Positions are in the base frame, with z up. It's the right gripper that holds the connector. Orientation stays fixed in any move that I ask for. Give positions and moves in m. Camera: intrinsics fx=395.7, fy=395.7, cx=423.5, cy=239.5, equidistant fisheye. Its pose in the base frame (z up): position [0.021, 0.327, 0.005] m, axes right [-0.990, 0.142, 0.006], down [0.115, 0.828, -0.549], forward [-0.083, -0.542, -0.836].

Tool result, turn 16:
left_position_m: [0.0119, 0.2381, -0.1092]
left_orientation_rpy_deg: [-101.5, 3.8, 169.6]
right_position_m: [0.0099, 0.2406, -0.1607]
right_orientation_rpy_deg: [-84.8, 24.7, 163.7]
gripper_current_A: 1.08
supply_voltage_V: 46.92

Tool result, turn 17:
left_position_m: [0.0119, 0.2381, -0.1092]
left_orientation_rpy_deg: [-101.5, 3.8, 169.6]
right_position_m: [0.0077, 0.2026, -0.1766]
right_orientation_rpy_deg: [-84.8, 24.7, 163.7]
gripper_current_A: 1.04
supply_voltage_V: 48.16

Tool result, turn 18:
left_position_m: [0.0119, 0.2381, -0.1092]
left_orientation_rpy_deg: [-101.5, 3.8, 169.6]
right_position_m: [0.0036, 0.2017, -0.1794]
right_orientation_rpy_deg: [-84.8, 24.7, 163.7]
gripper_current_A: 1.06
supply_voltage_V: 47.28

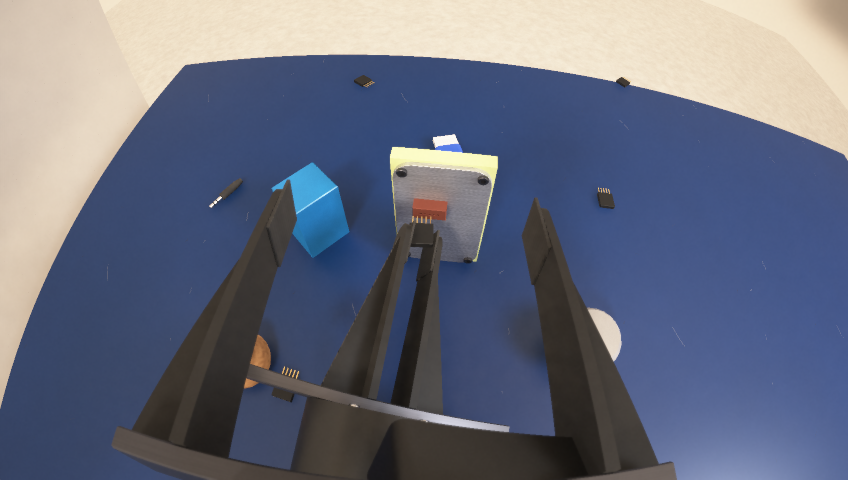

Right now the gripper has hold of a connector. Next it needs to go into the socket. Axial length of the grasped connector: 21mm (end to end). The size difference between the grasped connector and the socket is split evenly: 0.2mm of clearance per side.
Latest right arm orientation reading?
[-84.8, 24.7, 163.7]

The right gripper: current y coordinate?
0.2017

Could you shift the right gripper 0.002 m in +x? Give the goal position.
[0.0056, 0.2017, -0.1794]
